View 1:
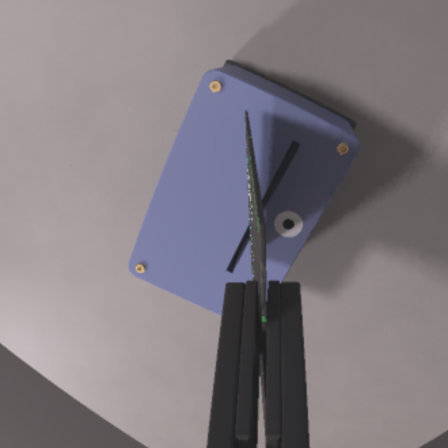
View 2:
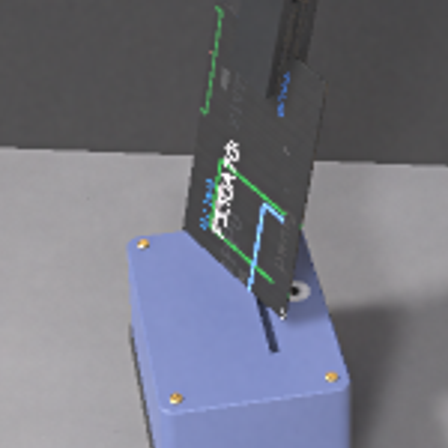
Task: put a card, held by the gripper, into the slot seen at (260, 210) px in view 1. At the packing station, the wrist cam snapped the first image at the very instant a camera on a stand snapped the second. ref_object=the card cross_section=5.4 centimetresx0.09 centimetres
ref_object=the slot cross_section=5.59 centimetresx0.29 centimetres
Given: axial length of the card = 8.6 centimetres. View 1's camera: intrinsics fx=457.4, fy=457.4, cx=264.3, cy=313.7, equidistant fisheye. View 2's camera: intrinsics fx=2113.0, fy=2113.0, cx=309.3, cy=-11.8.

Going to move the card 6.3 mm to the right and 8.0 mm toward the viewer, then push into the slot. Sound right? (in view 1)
No. That move goes the wrong way. Swing the card's tail end 10° to the left, pivoting on its tip. Turn it 27° clockwise, as seen from its tail end. Shift the card 6.3 mm to the right and 8.0 mm away from the viewer. Then guide it straight in.
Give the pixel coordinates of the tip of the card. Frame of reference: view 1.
[249, 188]
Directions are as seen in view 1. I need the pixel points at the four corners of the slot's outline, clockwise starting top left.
[293, 140], [300, 144], [232, 273], [225, 270]
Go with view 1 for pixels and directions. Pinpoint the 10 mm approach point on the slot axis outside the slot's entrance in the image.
[257, 220]
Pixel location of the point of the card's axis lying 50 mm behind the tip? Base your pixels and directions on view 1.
[256, 261]
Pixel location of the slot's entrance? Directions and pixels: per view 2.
[259, 295]
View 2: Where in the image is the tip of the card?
[232, 273]
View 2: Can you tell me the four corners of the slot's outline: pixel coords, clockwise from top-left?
[240, 243], [248, 242], [279, 352], [270, 353]
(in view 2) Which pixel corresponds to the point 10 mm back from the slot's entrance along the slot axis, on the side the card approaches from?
[258, 270]
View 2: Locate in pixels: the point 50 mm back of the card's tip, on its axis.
[254, 140]
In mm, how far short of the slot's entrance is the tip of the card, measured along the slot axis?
4.4 mm
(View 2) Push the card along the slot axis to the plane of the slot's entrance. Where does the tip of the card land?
[233, 284]
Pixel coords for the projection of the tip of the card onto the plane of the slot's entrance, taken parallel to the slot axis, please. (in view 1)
[250, 184]
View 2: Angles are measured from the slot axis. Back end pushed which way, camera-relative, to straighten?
Toward the camera.
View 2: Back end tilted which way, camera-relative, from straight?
Away from the camera.
